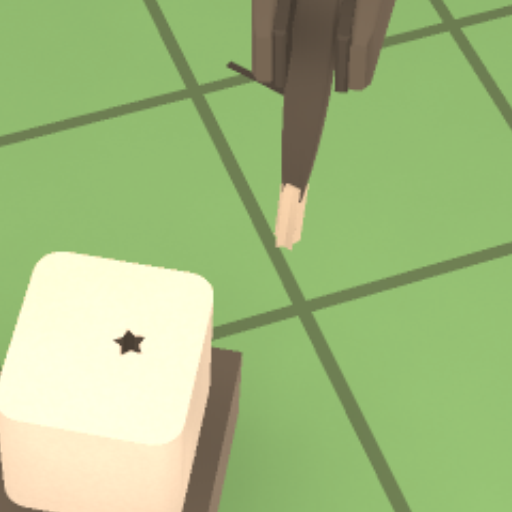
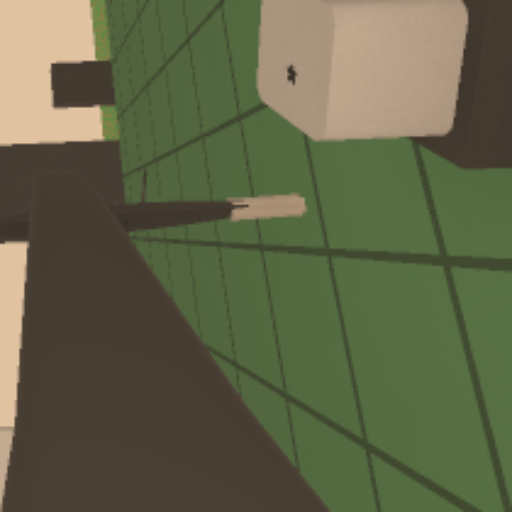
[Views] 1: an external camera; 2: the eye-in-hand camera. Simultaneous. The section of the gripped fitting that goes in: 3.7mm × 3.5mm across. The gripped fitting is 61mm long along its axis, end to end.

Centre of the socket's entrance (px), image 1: [129, 342]
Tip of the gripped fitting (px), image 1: [286, 240]
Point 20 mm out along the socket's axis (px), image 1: [128, 254]
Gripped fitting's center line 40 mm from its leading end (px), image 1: [314, 41]
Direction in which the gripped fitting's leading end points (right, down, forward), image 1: [-0.03, 0.66, 0.75]
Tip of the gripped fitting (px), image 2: [301, 204]
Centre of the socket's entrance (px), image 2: [291, 74]
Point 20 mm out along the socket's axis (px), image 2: [191, 78]
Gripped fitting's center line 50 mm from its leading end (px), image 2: [21, 225]
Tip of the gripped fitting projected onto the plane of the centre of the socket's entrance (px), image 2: [332, 202]
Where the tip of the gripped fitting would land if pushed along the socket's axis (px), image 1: [284, 264]
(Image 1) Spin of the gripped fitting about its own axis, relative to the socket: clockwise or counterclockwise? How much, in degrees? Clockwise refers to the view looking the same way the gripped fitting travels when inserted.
Clockwise, 22.4°
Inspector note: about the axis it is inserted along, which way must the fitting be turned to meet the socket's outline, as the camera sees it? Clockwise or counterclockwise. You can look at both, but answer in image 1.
counterclockwise
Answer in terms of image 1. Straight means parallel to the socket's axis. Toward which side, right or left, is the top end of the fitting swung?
right
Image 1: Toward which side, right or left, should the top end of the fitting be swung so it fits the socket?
left
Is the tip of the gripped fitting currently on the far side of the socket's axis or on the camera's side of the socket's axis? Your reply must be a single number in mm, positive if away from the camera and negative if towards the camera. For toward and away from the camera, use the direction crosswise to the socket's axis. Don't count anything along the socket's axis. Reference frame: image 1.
14.7
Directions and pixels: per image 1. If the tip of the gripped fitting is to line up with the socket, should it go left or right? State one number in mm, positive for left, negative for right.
21.2
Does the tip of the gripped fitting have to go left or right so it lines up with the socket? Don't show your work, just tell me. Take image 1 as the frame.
Left
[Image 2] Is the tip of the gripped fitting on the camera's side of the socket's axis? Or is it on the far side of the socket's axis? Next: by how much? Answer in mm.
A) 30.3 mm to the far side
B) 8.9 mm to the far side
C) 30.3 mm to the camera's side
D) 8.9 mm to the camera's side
D
